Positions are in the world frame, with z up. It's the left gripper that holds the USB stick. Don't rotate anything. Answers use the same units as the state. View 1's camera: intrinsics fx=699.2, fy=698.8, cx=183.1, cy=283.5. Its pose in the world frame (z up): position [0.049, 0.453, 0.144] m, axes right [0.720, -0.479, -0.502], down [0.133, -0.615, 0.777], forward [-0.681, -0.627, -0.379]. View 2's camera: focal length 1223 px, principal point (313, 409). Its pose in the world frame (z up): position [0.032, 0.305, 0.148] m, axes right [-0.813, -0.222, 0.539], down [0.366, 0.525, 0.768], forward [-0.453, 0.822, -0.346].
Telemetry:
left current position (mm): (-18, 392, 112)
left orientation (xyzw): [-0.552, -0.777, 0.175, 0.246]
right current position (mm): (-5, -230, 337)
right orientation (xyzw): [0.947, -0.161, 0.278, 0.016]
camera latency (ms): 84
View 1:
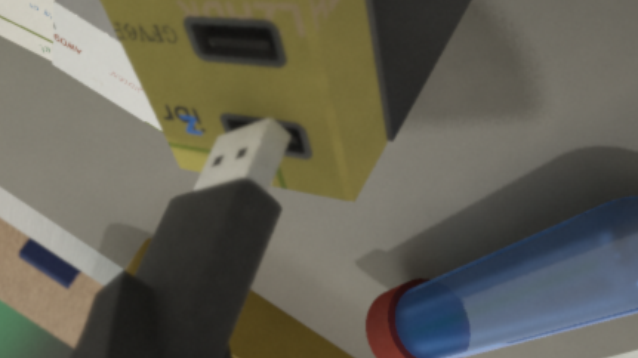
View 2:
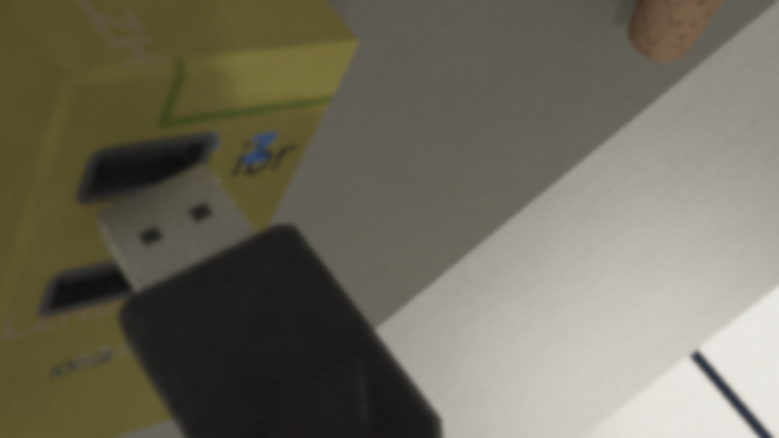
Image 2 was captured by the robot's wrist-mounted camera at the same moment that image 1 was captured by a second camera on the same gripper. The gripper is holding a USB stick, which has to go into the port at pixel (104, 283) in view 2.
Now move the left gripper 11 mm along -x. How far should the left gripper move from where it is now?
(-11, 0, 0)
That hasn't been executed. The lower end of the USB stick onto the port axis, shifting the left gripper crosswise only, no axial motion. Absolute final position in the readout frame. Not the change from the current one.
(-15, 406, 112)
